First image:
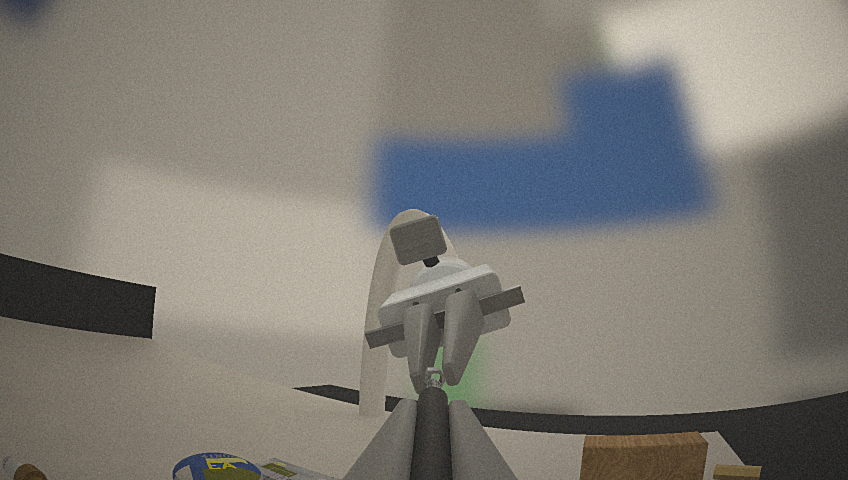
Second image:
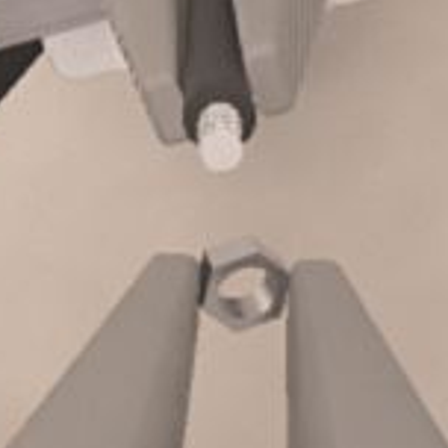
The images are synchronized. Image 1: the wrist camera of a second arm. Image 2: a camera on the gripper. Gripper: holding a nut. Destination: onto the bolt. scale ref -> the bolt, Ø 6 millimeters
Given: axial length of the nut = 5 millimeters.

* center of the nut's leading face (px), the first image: (434, 380)
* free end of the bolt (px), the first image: (433, 384)
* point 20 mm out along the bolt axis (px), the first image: (433, 367)
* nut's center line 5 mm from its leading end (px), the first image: (433, 376)
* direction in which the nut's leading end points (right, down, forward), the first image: [0.13, -0.03, -0.99]
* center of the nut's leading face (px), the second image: (237, 273)
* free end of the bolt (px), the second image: (221, 152)
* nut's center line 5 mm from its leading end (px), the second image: (247, 293)
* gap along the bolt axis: 21.8 mm
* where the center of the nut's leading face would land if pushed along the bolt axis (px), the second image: (232, 201)
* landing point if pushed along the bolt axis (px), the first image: (434, 400)
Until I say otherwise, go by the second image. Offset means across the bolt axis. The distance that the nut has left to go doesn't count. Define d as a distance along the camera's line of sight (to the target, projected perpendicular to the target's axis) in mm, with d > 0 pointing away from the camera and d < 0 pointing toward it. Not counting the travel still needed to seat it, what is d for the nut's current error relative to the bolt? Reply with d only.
7.3
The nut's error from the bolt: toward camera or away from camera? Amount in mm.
Away from camera, 7.3 mm.
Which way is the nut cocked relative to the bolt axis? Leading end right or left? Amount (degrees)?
left, 11°
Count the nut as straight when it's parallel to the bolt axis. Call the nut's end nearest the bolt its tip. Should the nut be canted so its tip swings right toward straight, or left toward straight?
Right
